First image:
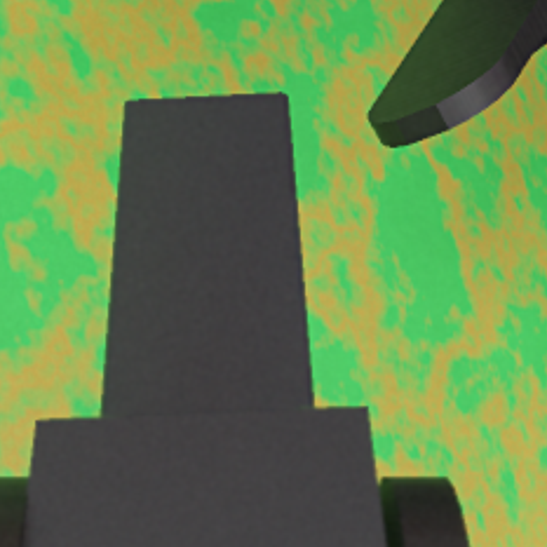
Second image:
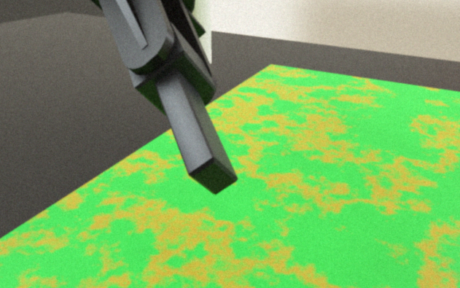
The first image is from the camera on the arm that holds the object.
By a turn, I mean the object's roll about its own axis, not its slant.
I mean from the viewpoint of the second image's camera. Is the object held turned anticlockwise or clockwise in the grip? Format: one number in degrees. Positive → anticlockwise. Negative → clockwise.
-4
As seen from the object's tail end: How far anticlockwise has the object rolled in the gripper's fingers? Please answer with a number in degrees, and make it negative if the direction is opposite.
+4
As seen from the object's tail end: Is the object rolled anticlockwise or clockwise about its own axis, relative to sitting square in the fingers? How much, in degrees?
4° anticlockwise
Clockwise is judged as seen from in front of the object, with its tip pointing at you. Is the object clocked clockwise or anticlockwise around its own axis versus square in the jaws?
clockwise
